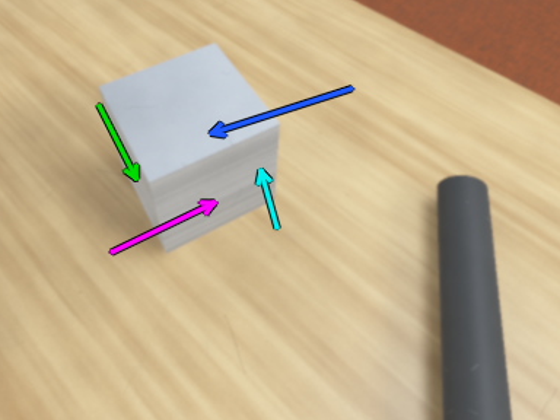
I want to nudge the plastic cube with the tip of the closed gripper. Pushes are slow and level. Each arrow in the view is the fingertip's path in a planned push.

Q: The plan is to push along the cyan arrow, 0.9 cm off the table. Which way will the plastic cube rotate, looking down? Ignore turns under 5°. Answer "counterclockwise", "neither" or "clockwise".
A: counterclockwise
